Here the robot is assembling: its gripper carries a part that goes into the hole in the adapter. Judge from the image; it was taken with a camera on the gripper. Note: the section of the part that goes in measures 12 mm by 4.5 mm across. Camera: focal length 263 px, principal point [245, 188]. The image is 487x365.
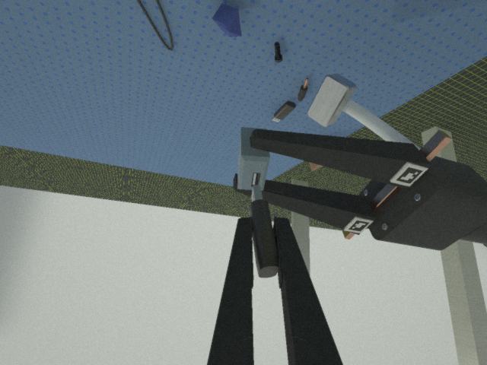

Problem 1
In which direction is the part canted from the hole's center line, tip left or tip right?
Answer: left
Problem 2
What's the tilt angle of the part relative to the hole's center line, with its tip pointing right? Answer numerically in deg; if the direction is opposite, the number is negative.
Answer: -5
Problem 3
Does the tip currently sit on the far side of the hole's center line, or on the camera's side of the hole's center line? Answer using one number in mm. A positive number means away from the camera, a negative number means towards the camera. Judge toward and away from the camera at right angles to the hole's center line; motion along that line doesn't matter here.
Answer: -1
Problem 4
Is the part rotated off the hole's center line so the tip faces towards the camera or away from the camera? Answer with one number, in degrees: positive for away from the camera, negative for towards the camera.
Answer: -9
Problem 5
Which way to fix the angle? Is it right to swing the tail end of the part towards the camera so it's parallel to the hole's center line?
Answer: yes
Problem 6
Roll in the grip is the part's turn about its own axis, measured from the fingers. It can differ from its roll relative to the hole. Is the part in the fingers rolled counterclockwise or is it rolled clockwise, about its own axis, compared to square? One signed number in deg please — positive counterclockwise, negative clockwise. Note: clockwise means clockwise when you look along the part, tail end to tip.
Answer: -3
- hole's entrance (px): [255, 180]
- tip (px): [255, 191]
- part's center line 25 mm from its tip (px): [261, 227]
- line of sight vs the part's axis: 54°
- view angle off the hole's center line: 42°
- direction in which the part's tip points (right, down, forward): [-0.10, -0.80, 0.60]
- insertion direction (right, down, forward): [-0.01, -0.70, 0.72]
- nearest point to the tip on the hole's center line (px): [256, 192]
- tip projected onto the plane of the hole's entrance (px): [255, 178]
